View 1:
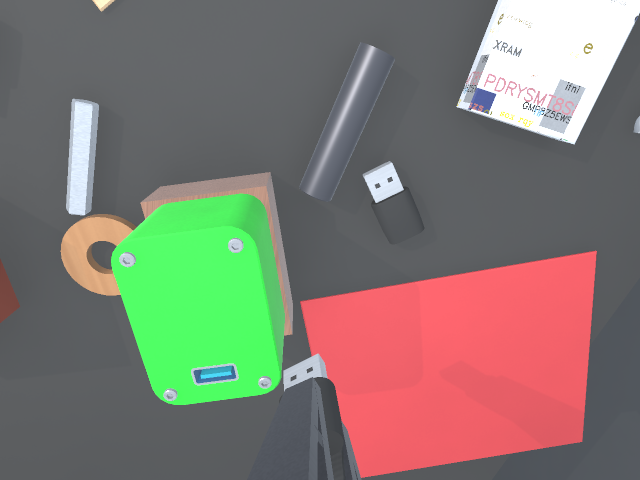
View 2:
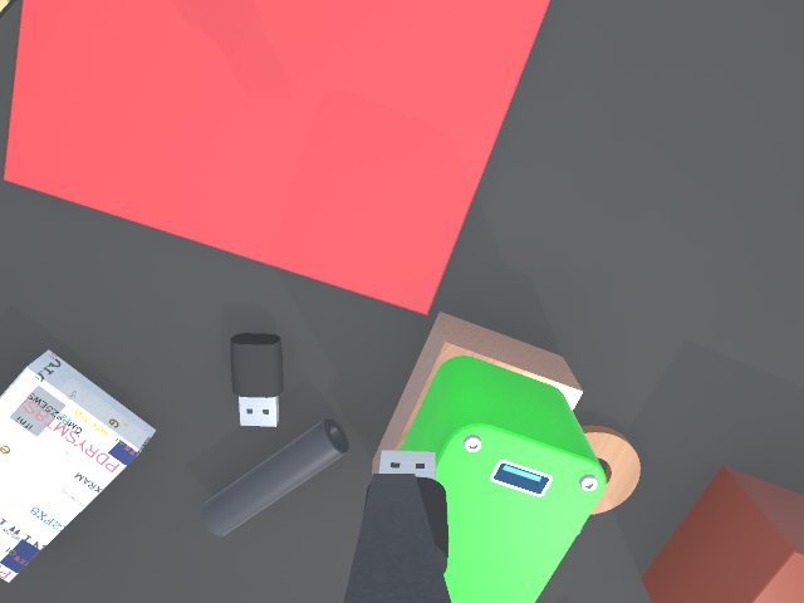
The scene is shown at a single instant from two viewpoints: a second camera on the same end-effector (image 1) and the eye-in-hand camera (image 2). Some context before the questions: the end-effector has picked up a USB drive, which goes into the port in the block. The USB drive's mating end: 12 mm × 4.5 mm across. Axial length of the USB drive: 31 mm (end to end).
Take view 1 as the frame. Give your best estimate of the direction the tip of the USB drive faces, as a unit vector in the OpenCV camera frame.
[-0.10, -0.38, 0.92]

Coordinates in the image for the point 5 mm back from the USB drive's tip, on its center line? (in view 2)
x=407, y=472

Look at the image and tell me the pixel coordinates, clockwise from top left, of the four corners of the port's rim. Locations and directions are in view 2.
x=501, y=462, x=550, y=478, x=540, y=494, x=492, y=478

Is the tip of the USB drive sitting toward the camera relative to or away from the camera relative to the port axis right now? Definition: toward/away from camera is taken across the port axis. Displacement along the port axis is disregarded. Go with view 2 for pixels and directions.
toward

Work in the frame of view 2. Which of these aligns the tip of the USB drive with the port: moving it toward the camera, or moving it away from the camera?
away

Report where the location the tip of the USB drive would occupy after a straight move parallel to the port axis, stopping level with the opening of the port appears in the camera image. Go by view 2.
x=407, y=447

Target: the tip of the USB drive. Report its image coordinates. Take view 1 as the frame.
x=304, y=366

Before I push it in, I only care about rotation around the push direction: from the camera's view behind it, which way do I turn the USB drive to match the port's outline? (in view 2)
Clockwise

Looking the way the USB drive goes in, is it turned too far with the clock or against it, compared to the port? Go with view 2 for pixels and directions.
Against it

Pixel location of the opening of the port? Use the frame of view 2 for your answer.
x=521, y=478

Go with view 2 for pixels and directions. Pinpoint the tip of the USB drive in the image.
x=408, y=459

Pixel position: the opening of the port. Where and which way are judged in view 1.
x=214, y=374

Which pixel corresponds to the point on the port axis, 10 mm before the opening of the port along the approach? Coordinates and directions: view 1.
x=208, y=396

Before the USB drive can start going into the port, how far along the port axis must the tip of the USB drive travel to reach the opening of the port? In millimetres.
4.4 mm

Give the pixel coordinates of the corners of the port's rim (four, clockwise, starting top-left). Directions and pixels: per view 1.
x=192, y=370, x=233, y=365, x=236, y=378, x=196, y=383

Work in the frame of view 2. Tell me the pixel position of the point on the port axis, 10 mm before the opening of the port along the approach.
x=530, y=507

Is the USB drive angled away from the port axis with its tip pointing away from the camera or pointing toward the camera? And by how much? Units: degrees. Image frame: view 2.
away, 3°

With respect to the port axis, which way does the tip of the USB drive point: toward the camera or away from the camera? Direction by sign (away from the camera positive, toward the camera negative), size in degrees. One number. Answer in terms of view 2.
3

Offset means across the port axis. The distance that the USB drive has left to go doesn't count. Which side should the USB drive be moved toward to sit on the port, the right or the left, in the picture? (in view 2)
right

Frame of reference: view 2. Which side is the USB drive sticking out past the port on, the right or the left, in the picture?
left

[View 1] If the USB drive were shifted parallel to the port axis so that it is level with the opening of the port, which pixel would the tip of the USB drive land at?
x=304, y=357
